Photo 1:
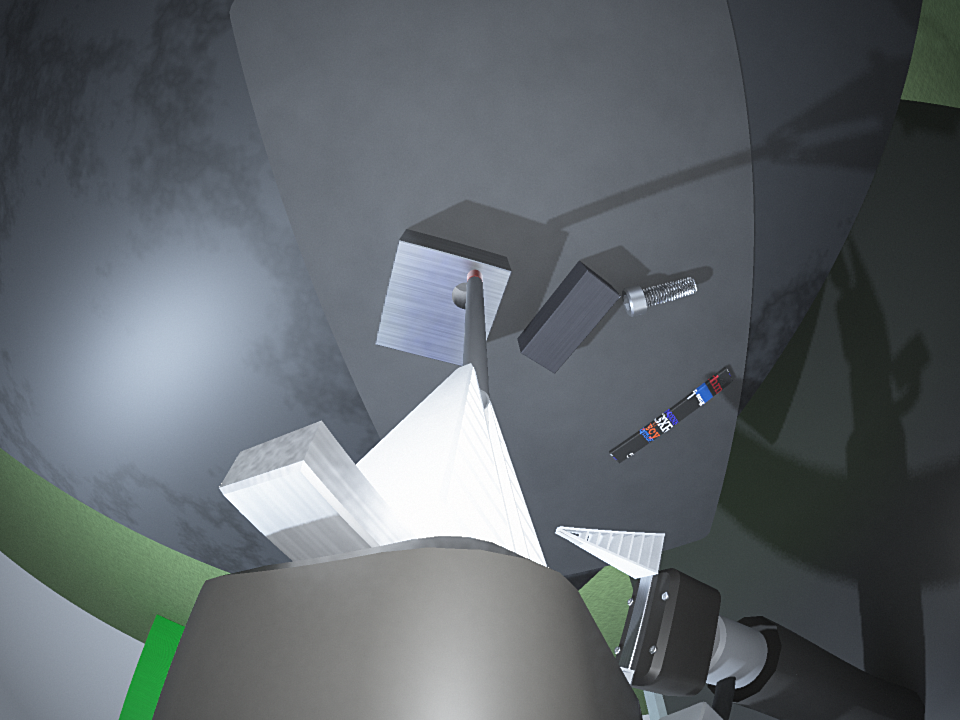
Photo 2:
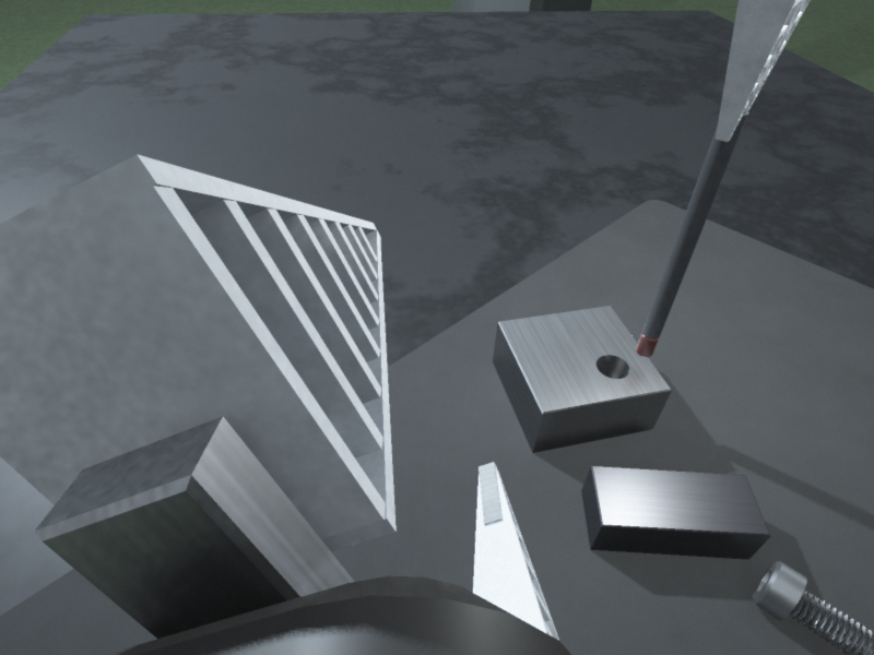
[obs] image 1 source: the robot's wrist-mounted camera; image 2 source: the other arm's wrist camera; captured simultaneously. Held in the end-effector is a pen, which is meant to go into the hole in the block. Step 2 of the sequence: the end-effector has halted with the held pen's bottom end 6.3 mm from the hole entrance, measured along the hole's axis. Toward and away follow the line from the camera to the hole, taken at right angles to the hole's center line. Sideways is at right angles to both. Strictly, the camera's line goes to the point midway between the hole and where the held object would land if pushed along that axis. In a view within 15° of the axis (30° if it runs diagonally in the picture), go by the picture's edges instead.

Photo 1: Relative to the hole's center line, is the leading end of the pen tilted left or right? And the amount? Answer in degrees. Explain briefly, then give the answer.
Leading end at (474, 276)
50 mm back along its center line: (474, 314)
If it were straight, that would be at (477, 315)
The difference has a component of 2.8 px left
At about 2.54 px/mm, that's 2.8 / 2.54 = 1.1 mm
Its tail end leans asin(1.1 / 50) = 1° that way, so its leading end points right
Answer: Right, 1 degree
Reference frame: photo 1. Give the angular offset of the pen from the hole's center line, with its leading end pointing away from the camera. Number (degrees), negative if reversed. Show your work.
If it were straight, the pen would be seen about 18° from end-on
It's seen about 18° from end-on
Its tail end leans 18 - 18 = 0°
Answer: 0
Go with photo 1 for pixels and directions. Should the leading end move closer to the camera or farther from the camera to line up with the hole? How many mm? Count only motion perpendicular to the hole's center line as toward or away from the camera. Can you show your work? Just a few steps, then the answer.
Photo 1: leading end at (474, 276), hole at (466, 296)
Photo 2: leading end at (643, 353), hole at (612, 366)
Let g be the gap along the axis, d the offset away from photo 1's camera, and s the offset to the right in photo 1
s ≈ 4.8 mm
In photo 1 it looks -10.0 mm out along the axis: 0.36 g + 0.93 d - 0.03 s = -10.0
In photo 2 it looks 10.5 mm out along the axis: 0.73 g - 0.58 d - 0.35 s = 10.5
Solving: g = 6.3 mm, d = -13.0 mm
Answer: Farther, 13.0 mm
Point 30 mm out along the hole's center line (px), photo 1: (466, 318)
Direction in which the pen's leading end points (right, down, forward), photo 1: [-0.01, -0.51, 0.86]
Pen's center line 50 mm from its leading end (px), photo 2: (678, 262)
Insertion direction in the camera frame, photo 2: [-0.03, 0.72, 0.69]
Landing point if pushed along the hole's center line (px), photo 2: (639, 362)
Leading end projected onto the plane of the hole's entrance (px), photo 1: (474, 272)
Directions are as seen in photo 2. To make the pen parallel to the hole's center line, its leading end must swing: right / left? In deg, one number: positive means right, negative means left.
-1
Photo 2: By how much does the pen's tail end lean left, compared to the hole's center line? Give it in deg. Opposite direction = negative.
1
